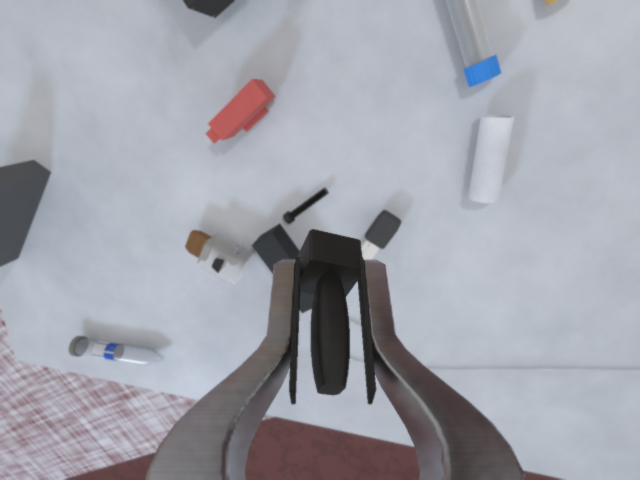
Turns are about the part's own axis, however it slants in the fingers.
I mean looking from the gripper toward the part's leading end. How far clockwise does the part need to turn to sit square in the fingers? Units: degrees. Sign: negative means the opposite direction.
-18.9
